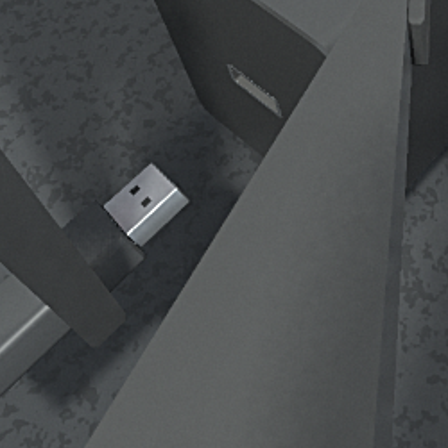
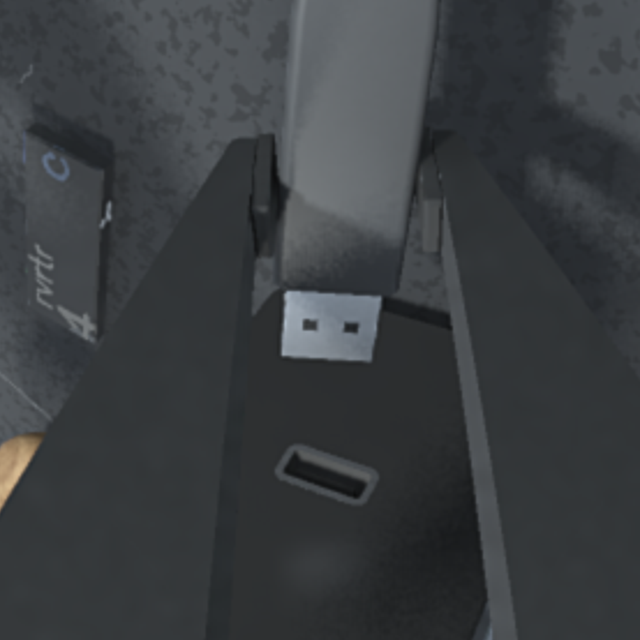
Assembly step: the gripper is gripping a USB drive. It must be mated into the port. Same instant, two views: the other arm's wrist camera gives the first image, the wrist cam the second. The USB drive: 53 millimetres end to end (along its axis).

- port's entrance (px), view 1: [254, 90]
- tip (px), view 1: [170, 181]
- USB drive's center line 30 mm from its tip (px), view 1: [40, 301]
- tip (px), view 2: [326, 349]
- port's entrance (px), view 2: [326, 474]
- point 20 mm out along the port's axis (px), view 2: [326, 382]
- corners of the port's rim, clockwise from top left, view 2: [295, 448], [372, 475], [359, 500], [280, 472]
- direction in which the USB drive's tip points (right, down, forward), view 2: [-0.08, 0.85, 0.52]
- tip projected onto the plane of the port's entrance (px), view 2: [327, 460]
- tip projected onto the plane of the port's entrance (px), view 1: [260, 99]
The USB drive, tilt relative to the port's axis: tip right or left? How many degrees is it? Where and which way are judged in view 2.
left, 5 degrees
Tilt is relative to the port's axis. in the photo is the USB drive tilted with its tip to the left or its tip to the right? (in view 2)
left
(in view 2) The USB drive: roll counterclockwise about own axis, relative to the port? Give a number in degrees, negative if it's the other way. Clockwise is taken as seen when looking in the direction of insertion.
24
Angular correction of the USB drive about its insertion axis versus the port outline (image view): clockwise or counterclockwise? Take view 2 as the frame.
clockwise
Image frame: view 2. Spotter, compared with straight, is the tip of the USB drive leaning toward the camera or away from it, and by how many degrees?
Toward the camera, 4°
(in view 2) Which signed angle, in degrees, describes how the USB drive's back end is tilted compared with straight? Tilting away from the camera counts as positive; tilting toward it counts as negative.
+4°
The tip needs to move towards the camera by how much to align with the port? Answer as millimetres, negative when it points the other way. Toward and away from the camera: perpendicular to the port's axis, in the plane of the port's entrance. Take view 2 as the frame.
2.8
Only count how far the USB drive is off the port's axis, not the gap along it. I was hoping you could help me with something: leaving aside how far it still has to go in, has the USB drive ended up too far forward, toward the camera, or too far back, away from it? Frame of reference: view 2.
back
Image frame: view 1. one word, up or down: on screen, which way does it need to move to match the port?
up
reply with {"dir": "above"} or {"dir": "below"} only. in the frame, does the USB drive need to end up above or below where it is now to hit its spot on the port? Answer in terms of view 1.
{"dir": "above"}
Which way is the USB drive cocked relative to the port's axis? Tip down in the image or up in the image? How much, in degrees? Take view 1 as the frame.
0 degrees
